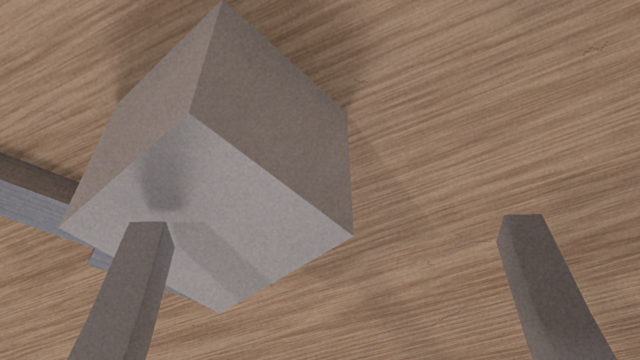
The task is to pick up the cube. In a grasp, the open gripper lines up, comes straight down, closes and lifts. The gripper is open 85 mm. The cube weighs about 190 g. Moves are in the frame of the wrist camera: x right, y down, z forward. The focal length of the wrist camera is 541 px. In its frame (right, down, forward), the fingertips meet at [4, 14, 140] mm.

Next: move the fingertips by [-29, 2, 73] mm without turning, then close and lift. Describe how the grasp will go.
It slips out as the fingers close.

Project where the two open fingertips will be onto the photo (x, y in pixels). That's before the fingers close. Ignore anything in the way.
[147, 221] and [362, 217]

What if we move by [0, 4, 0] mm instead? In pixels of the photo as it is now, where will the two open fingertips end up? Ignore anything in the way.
[170, 250] and [499, 244]

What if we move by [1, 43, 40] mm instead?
[205, 350] and [460, 347]

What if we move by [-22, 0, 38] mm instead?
[136, 223] and [394, 218]

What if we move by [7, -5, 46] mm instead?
[226, 207] and [474, 202]
